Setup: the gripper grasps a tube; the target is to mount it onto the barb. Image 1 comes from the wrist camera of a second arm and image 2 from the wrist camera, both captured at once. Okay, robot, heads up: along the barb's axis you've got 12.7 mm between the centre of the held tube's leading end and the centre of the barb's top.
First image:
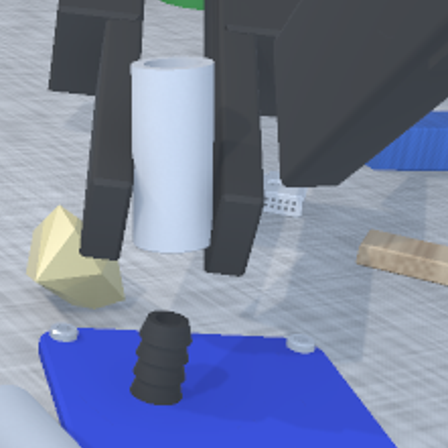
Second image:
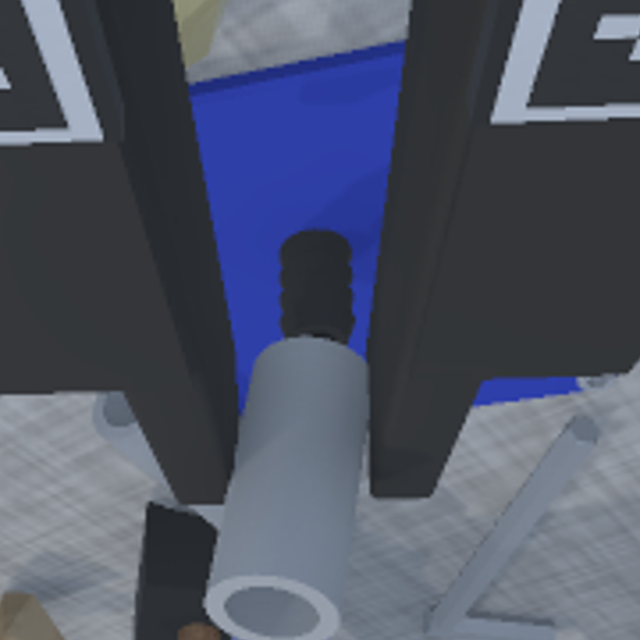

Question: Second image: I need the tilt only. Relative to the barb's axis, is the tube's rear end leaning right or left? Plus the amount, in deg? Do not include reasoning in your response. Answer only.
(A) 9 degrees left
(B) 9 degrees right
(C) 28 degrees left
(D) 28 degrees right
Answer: A
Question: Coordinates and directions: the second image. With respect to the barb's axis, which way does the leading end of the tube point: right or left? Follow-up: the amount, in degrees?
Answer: Right, 9 degrees
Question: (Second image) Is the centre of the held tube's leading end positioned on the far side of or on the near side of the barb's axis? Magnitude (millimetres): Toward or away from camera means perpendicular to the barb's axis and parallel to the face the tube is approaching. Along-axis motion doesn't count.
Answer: Near side, 9 mm
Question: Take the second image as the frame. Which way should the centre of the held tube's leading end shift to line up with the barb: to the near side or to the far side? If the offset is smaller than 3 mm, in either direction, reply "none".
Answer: Far side
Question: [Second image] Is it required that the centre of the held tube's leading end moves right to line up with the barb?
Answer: Yes
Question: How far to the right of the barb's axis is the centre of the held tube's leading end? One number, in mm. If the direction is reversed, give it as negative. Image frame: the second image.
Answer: -1
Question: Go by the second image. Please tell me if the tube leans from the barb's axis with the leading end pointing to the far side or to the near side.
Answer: Far side
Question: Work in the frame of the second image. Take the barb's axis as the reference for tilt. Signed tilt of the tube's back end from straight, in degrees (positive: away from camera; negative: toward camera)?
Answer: -4°
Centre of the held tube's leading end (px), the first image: [172, 242]
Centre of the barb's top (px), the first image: [168, 319]
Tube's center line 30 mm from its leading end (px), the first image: [172, 91]
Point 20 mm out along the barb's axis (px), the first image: [184, 223]
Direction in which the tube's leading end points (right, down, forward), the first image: [0.06, 0.95, 0.32]
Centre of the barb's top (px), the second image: [317, 344]
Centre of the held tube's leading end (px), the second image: [313, 377]
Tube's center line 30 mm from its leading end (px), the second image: [278, 573]
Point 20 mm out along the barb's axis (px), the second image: [320, 465]
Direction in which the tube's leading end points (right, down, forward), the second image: [0.16, -0.84, 0.52]
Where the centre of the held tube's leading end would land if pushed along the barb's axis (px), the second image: [311, 300]
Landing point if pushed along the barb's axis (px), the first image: [162, 300]
